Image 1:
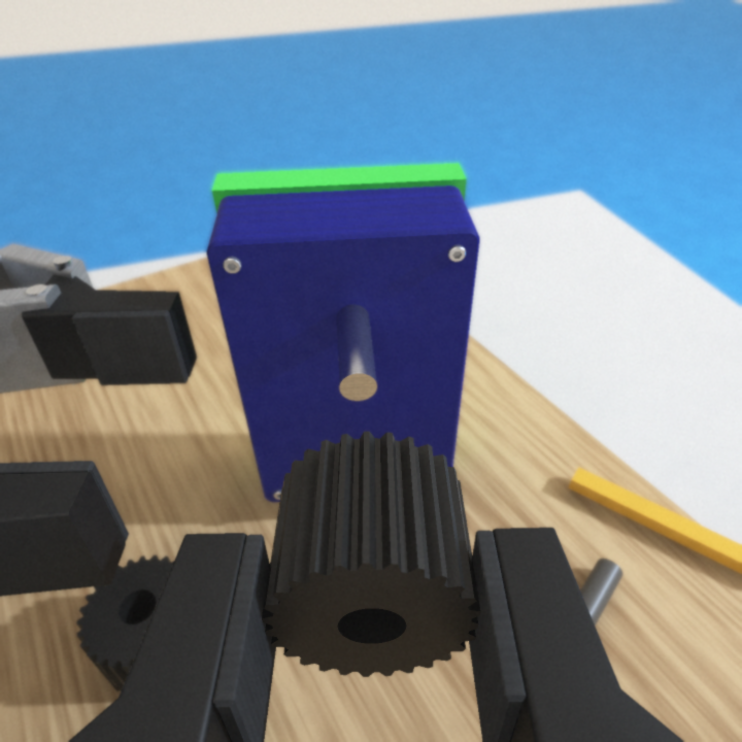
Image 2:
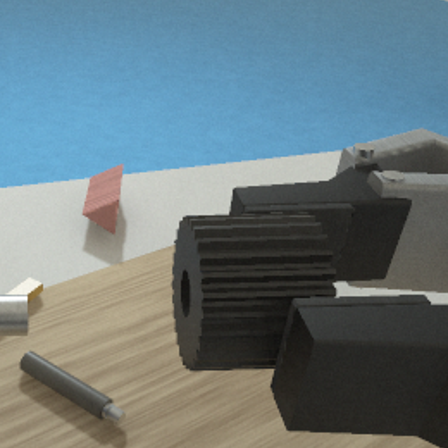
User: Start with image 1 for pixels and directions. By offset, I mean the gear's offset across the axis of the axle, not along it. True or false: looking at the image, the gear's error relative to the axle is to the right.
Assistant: True

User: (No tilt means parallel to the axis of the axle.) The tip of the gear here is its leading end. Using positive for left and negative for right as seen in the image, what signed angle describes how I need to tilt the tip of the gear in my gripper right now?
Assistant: 3.8°

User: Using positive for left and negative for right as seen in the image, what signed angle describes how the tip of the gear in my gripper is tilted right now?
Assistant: -3.8°

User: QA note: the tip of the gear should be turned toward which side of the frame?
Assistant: Left

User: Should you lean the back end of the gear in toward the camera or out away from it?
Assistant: away

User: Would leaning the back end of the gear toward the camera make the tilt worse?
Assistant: Yes

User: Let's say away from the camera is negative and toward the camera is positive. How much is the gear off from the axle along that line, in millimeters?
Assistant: +4.0 mm

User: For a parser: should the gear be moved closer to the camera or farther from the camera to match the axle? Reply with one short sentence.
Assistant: It should be moved farther from the camera.
